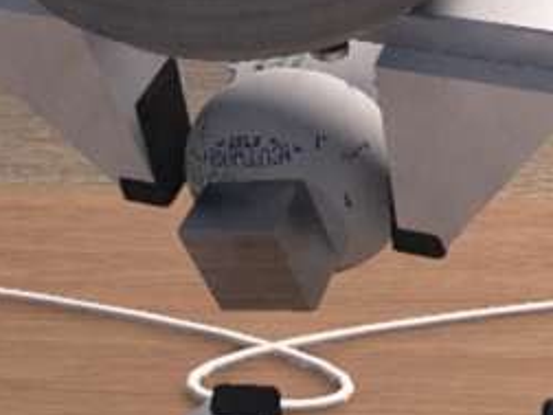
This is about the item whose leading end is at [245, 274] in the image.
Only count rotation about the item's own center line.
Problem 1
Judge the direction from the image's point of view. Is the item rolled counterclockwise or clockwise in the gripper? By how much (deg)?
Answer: Counterclockwise, 16°
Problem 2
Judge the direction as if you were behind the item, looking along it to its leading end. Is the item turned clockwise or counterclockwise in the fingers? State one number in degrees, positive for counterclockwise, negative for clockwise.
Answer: -16
